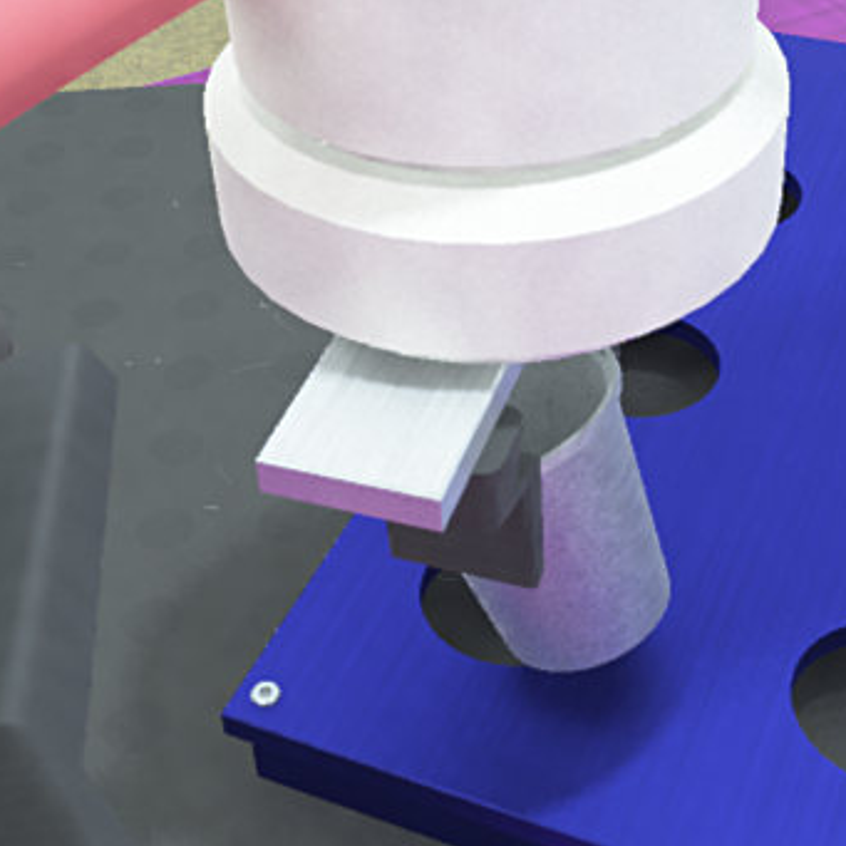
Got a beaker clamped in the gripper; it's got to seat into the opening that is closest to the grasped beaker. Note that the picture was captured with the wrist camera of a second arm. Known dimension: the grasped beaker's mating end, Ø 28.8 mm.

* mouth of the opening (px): x=515, y=589
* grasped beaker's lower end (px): x=586, y=605
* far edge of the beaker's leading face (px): x=586, y=548
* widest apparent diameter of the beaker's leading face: 174 px
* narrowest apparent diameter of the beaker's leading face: 113 px
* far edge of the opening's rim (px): x=515, y=520
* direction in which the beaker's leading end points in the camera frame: [0.36, 0.83, 0.43]
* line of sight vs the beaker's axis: 51.0°
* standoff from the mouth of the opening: 6.9 mm
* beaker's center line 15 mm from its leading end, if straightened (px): x=585, y=541
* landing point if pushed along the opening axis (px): x=586, y=634
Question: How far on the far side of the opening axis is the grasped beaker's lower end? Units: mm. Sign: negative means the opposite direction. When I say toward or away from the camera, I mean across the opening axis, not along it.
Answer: -10.1
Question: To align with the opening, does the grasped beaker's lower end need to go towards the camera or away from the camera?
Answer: away
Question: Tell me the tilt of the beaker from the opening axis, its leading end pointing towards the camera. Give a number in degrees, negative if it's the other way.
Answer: 6.8
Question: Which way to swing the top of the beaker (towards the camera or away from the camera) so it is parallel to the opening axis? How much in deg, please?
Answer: towards, 6.8°
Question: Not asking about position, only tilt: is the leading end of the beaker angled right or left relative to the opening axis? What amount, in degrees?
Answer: right, 18.5°
